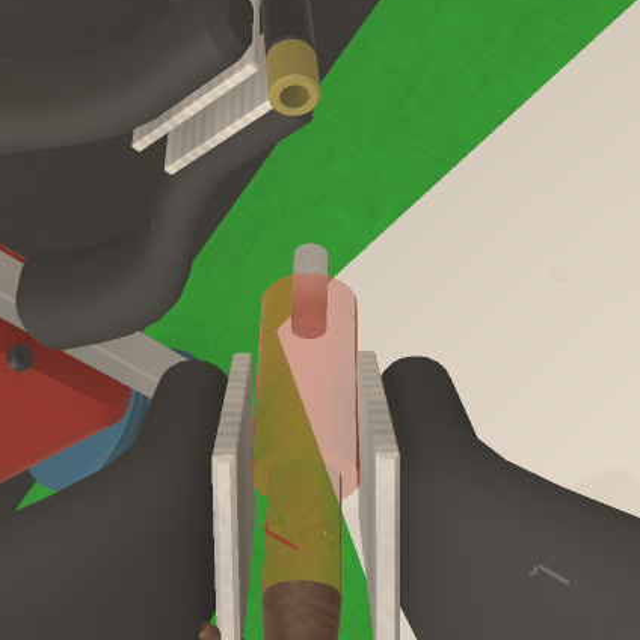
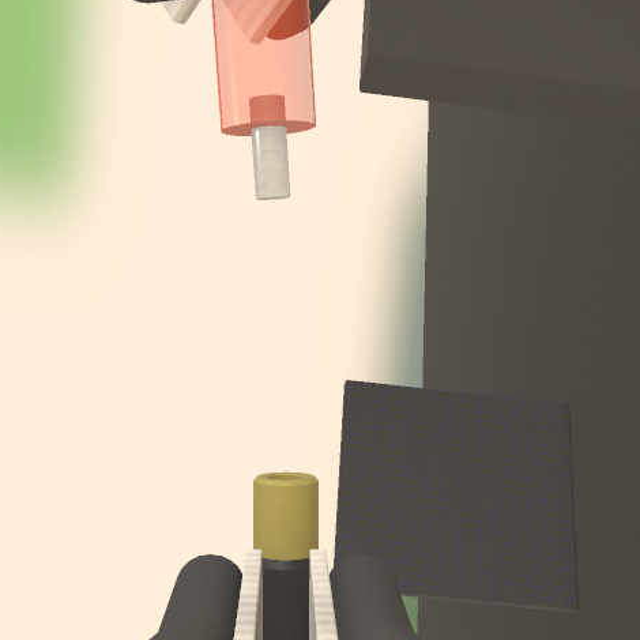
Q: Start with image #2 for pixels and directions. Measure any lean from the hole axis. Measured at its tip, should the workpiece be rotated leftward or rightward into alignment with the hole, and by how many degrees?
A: Leftward, 3.7°

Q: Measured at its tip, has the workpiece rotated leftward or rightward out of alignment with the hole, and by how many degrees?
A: Rightward, 3.7°

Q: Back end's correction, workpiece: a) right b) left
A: a

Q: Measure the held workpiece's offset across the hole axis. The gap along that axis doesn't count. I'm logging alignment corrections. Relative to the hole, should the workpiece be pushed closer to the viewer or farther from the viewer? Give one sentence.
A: It should be pushed closer to the viewer.

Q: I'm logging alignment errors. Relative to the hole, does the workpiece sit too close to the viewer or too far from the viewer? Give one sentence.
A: It sits too far from the viewer.

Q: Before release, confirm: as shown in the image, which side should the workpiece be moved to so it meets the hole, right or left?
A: Right

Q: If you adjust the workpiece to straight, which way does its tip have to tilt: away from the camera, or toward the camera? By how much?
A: Toward the camera, 3.8 degrees

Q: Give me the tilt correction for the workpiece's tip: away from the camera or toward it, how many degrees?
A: Toward the camera, 3.8°

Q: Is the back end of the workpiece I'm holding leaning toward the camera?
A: Yes.
